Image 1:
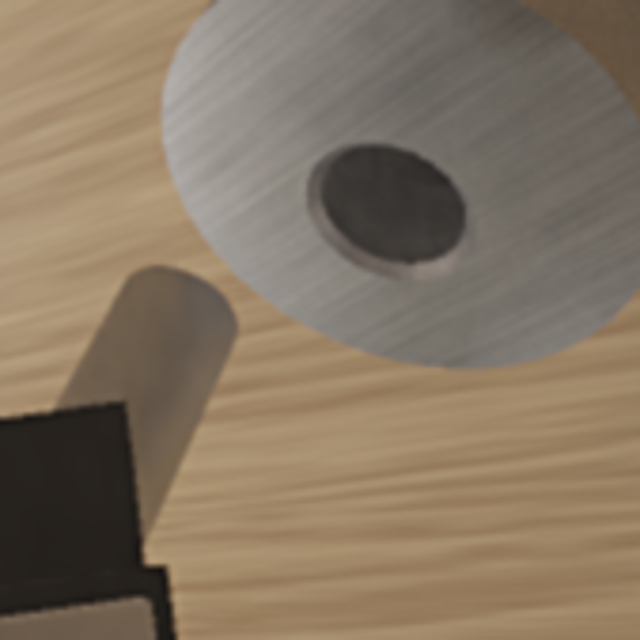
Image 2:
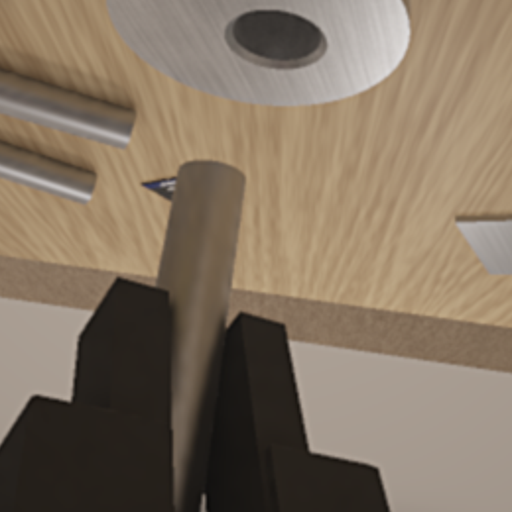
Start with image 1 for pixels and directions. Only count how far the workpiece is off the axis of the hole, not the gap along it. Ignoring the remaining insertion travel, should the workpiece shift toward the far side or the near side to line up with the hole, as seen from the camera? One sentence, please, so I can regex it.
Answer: It should shift toward the near side.
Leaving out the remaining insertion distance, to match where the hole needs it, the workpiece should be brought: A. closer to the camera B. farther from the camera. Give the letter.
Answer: A
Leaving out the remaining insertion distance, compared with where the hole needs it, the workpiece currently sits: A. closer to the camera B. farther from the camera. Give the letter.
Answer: B
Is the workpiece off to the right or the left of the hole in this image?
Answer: The left
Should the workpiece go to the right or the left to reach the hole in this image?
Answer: The right
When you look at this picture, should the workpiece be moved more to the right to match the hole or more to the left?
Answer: right
